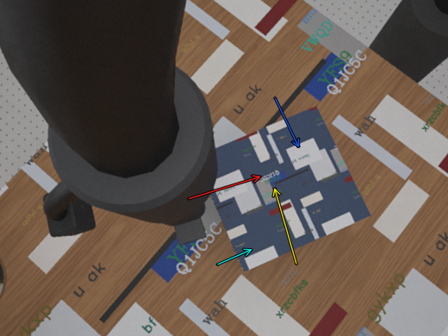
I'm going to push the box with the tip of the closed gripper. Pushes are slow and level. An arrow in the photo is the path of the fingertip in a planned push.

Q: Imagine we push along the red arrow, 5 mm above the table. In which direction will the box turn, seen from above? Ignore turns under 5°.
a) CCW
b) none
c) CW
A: c
